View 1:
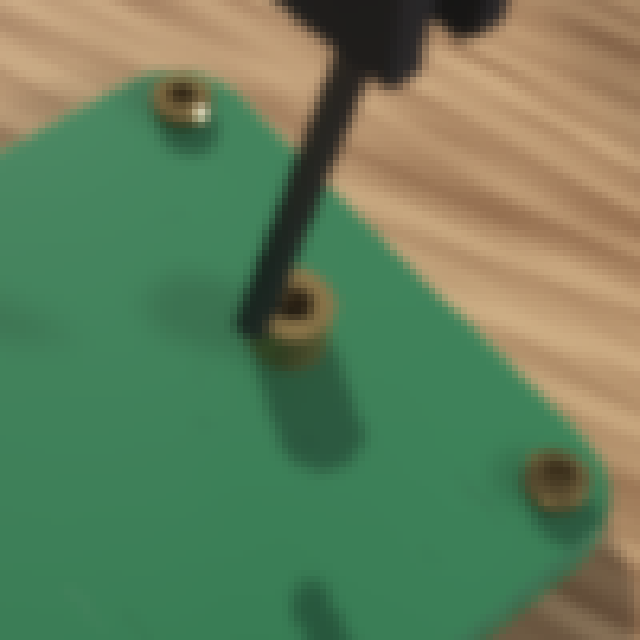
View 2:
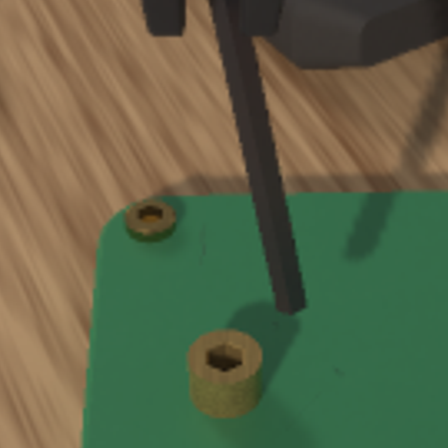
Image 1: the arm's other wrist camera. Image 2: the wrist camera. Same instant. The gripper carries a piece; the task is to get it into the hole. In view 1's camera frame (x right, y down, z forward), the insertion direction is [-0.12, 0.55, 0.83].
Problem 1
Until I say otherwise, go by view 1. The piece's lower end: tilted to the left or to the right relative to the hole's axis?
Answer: left
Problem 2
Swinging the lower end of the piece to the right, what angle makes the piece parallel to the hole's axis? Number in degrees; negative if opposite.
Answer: 9
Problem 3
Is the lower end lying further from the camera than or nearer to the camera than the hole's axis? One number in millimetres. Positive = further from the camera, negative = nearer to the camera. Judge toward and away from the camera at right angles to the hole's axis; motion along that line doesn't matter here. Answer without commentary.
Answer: -6
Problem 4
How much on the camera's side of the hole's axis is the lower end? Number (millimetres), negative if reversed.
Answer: 6
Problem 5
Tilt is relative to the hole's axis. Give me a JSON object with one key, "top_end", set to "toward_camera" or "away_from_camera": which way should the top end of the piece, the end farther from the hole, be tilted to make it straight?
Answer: {"top_end": "toward_camera"}
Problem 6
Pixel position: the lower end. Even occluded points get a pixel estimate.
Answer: (251, 326)
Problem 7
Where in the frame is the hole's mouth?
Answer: (292, 302)
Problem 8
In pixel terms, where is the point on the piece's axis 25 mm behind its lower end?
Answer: (337, 102)
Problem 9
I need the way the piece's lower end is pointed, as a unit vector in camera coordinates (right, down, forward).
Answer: [-0.28, 0.59, 0.76]
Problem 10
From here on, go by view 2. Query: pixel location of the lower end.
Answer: (291, 305)
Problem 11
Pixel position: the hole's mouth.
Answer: (224, 356)
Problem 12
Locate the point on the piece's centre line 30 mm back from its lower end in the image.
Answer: (231, 20)
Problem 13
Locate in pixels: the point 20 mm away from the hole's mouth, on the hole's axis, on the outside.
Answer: (219, 187)
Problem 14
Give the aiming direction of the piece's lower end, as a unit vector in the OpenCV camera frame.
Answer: [0.19, 0.77, 0.61]
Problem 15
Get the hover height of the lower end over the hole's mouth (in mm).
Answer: 4 mm
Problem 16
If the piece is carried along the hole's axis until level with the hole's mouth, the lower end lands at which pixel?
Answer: (291, 340)
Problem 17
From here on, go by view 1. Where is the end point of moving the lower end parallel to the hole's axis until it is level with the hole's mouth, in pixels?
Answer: (247, 358)
